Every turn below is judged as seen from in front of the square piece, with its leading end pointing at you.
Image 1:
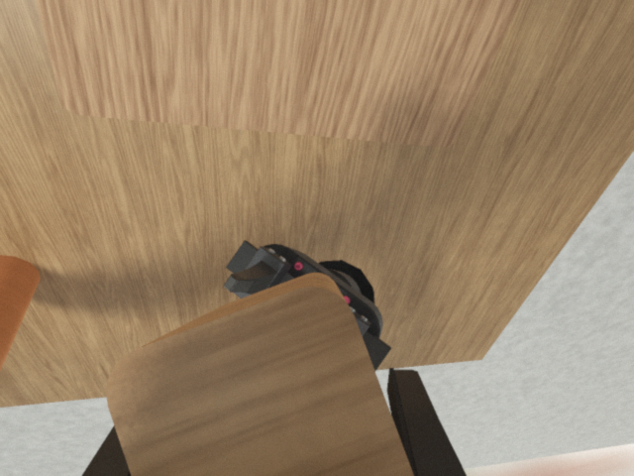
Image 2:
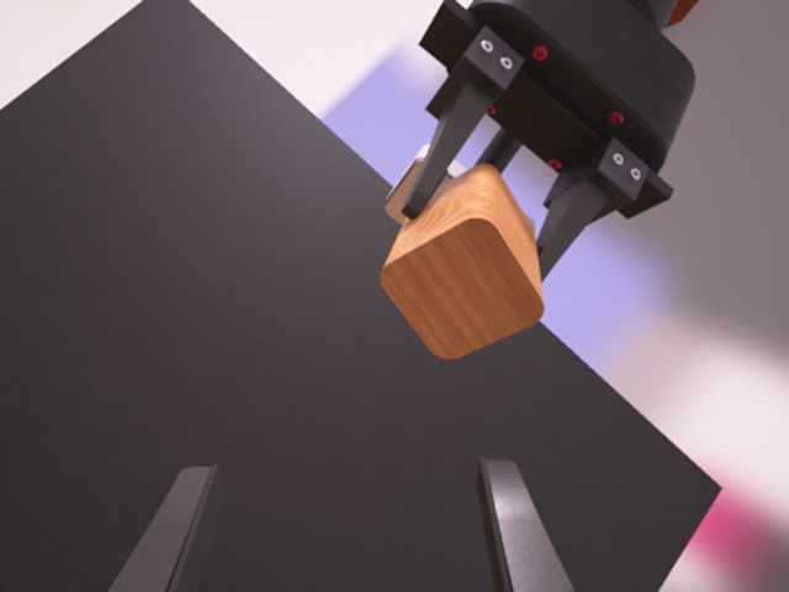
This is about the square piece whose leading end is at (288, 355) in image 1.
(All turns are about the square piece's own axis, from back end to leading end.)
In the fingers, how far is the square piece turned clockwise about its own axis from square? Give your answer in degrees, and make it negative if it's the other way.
+19
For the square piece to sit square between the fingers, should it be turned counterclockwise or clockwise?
counterclockwise
